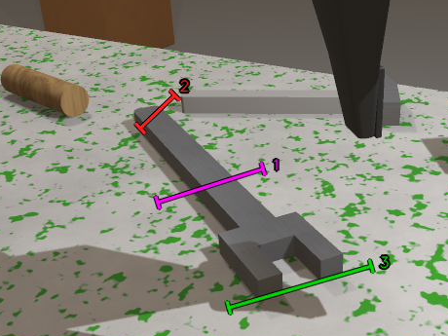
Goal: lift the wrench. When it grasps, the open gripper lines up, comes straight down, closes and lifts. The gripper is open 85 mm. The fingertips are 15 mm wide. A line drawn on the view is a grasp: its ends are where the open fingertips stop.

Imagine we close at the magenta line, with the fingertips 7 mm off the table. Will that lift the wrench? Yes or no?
Yes
